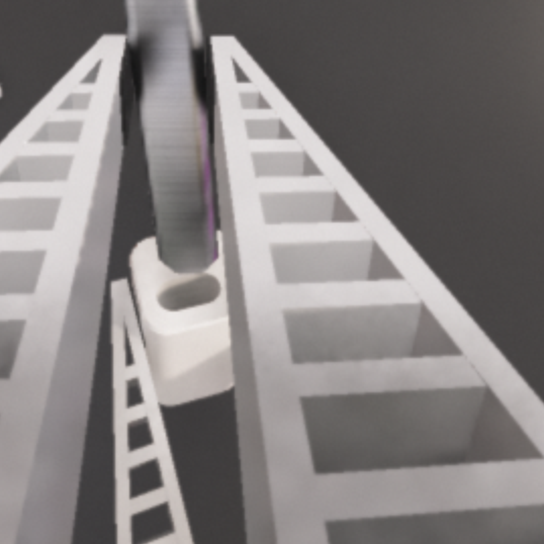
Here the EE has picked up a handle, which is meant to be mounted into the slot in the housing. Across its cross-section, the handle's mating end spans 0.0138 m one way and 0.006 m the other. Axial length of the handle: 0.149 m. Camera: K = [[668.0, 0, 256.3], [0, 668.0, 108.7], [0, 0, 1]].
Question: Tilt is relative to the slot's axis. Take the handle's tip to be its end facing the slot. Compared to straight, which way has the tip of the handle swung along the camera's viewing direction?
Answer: Toward the camera
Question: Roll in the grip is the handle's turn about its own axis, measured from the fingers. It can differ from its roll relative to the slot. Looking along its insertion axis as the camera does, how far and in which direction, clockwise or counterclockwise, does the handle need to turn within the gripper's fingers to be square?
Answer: It needs to turn 8° counterclockwise in the fingers.
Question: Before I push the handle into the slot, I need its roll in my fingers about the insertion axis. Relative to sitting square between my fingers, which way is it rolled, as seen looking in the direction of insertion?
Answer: Clockwise
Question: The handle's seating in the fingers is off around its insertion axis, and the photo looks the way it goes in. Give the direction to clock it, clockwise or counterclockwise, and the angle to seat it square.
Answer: counterclockwise, 8°
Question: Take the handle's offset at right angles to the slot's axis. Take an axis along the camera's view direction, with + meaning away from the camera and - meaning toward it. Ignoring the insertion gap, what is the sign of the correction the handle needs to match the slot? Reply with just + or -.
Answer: +
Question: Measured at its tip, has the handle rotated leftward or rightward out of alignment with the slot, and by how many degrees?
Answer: Rightward, 5°
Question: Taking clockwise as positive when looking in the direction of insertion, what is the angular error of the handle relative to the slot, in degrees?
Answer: 20°
